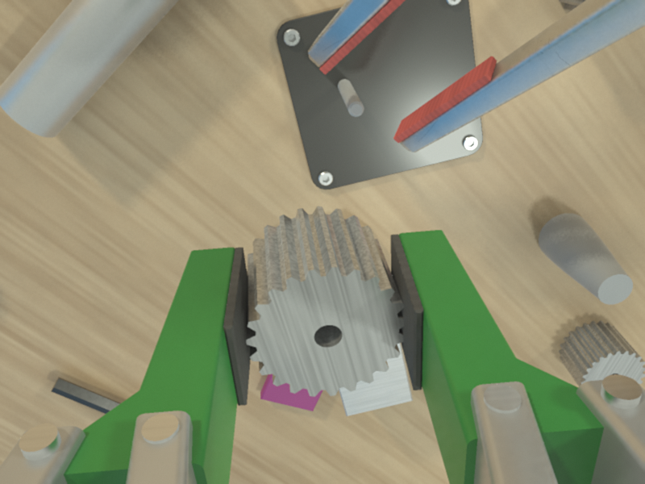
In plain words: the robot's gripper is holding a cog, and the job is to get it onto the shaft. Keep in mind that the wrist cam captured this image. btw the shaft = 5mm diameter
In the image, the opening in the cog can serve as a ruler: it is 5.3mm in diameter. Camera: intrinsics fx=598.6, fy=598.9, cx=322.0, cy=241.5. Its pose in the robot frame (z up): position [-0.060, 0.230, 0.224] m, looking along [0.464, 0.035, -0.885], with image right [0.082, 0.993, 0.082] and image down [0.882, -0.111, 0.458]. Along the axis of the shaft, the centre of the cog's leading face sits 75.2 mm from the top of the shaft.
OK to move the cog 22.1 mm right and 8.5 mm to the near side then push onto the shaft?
Not yet. Tilt the cog's back end 3 degrees to the near side, pivoting on its leading end. Then make that move, and guide it straight on.
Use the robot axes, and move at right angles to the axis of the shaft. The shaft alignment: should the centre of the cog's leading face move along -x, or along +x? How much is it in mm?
-x, 12.8 mm
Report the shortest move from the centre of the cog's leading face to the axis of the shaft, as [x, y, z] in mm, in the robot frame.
[-12.8, 19.9, 0.0]
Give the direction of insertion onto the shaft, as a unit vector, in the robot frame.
[0.00, 0.00, -1.00]
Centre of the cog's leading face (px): (315, 267)
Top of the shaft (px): (356, 109)
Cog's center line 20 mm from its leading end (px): (325, 324)
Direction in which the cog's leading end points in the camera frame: [-0.11, -0.50, 0.86]
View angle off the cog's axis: 33 degrees
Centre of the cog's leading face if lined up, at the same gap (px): (404, 204)
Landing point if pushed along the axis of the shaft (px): (298, 154)
